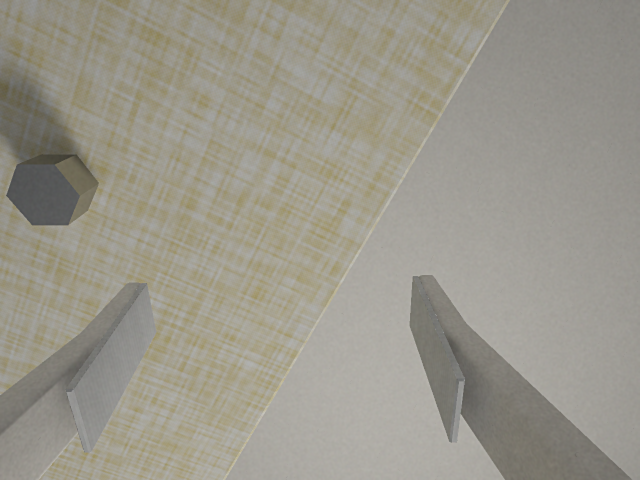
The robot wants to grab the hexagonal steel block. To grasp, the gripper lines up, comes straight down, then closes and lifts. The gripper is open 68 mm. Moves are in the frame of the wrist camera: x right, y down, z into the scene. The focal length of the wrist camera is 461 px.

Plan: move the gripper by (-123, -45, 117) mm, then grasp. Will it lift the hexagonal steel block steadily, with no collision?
Yes

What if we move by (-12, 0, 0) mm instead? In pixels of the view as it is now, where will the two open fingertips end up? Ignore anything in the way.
(108, 307) and (366, 301)

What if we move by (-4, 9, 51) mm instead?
(192, 311) and (374, 306)

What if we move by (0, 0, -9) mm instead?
(139, 313) and (417, 305)
